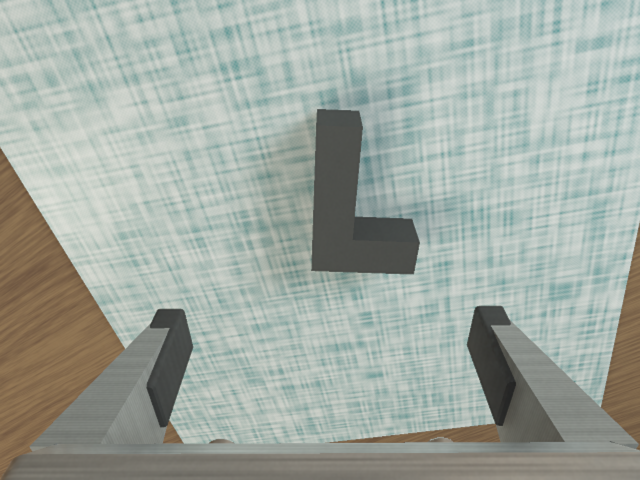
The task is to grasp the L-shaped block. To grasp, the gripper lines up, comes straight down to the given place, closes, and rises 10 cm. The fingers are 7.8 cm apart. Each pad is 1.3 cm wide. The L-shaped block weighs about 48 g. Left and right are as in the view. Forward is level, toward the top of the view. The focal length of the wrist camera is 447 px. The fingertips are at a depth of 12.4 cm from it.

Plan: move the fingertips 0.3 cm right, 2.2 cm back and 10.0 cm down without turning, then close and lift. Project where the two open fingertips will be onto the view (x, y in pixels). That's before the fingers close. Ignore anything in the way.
[254, 218] and [412, 215]

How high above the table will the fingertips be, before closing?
1.9 cm

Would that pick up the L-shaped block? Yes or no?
Yes
